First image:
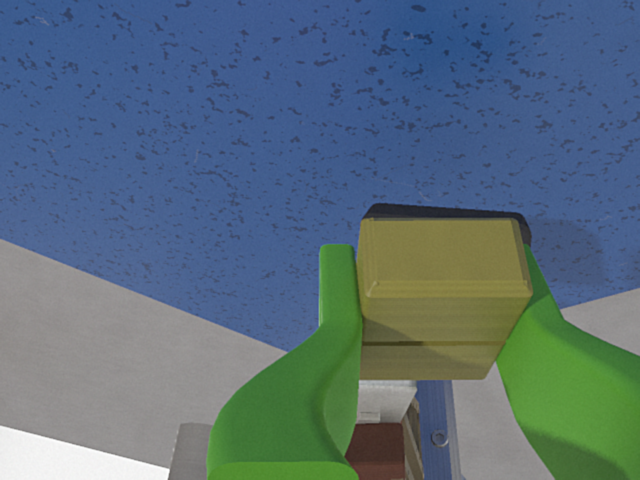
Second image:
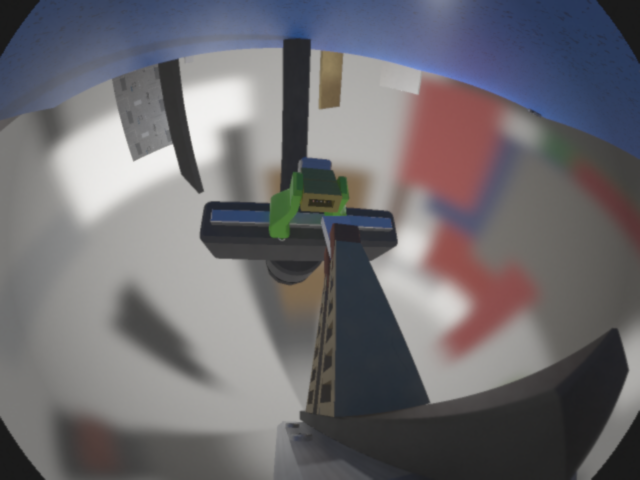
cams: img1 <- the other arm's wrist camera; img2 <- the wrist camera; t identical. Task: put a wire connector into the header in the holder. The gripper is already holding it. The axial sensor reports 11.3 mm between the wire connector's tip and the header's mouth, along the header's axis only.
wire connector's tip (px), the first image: [378, 374]
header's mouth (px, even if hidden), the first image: [416, 344]
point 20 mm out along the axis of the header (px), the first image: [401, 393]
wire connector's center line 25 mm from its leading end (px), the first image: [361, 421]
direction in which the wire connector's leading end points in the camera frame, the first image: [0.06, -0.54, -0.84]
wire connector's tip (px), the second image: [334, 219]
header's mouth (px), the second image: [321, 203]
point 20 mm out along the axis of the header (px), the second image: [327, 231]
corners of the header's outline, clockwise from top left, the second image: [309, 198], [335, 200], [333, 207], [307, 206]
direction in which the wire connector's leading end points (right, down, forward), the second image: [-0.17, -0.72, 0.67]
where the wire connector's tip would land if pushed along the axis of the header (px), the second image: [330, 204]
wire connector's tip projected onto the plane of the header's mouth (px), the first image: [384, 345]
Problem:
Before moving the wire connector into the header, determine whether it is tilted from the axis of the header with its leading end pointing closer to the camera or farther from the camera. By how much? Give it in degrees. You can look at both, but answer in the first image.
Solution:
closer, 0.5 degrees
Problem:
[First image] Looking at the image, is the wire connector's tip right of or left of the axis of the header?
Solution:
left
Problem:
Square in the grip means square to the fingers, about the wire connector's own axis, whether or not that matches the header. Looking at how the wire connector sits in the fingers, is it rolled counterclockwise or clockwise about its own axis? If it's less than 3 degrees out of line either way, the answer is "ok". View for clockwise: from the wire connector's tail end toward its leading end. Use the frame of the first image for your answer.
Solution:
ok
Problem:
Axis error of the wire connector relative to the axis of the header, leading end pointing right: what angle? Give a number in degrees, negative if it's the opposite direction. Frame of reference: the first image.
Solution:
2.9
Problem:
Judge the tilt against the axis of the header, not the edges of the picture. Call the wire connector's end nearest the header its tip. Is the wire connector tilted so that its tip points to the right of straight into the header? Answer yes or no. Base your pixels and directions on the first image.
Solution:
yes
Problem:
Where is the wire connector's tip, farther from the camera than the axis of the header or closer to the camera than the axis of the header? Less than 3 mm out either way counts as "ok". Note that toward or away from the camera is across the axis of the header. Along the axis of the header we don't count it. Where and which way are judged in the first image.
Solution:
ok
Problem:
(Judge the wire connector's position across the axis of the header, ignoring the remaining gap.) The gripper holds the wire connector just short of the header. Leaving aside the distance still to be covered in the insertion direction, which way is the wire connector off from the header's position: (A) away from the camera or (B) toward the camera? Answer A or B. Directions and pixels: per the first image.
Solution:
B
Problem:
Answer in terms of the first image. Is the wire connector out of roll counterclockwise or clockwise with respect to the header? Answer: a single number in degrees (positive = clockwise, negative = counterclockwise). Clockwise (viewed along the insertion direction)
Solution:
-1.5
